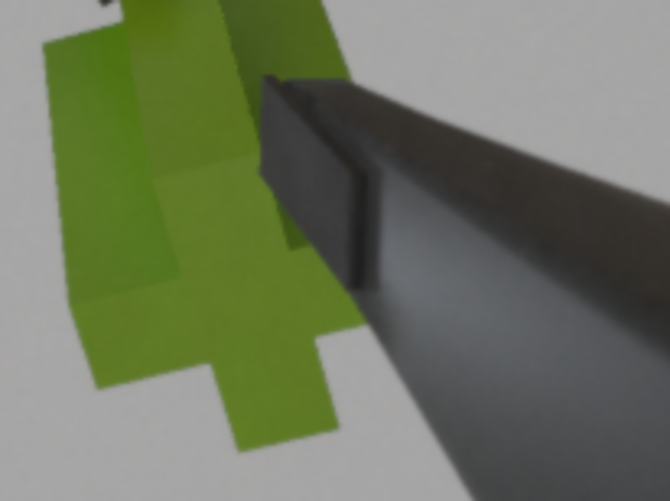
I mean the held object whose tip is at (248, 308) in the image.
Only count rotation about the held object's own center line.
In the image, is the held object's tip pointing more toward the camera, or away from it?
toward
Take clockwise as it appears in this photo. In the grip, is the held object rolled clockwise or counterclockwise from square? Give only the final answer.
clockwise
